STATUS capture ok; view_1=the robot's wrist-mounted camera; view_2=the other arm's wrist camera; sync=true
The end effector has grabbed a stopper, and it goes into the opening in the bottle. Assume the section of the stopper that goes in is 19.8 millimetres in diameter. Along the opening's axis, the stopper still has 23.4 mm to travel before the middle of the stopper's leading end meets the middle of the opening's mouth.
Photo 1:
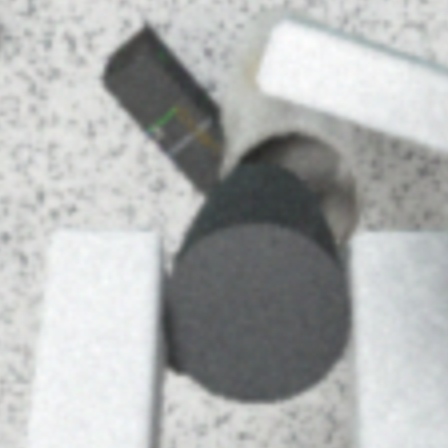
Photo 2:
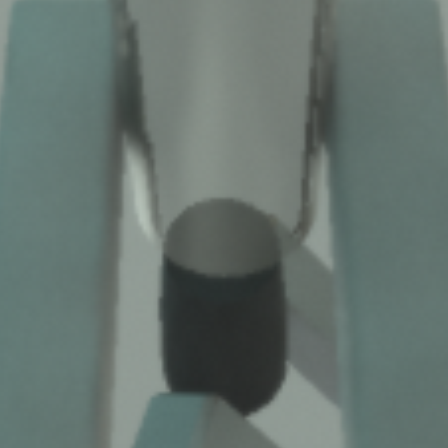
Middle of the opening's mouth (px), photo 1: [291, 196]
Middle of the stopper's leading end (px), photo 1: [261, 222]
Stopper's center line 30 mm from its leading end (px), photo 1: [257, 293]
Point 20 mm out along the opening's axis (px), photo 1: [292, 232]
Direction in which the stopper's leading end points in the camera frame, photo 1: [0.02, -0.32, 0.95]
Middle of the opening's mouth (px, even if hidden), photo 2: [227, 193]
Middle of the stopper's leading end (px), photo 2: [221, 248]
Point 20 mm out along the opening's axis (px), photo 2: [228, 269]
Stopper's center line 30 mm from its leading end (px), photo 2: [224, 338]
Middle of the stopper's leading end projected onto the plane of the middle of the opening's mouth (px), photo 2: [218, 160]
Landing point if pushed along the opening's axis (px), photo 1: [263, 181]
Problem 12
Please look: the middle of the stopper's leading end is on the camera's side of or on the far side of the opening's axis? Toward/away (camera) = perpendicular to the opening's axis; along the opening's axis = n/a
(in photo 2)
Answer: Far side
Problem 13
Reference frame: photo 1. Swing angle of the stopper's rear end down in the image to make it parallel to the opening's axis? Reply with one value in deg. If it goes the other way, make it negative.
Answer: 0
